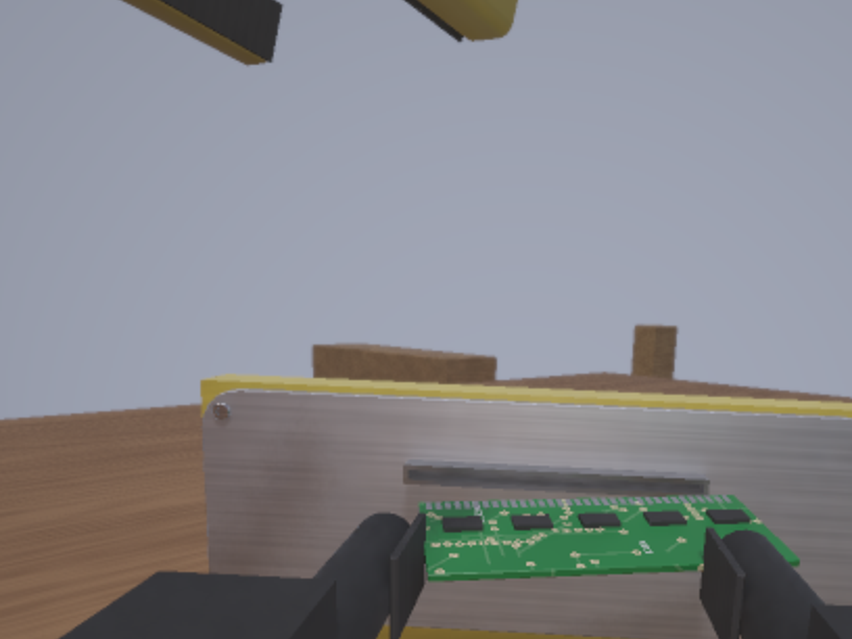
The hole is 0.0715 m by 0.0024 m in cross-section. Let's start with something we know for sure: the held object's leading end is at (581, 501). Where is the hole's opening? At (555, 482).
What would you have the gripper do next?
Tilt the held object's rear end 12° left and 10° up in the image, pivoting on its leading end. Shift the held object 6 mm left. Then push it straight in.
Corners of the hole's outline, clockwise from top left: (410, 469), (701, 484), (700, 494), (410, 479)
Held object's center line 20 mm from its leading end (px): (605, 542)
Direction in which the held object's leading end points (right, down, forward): [-0.17, -0.39, 0.91]
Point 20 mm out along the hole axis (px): (554, 502)
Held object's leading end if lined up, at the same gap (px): (554, 500)
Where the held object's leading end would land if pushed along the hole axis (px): (579, 482)
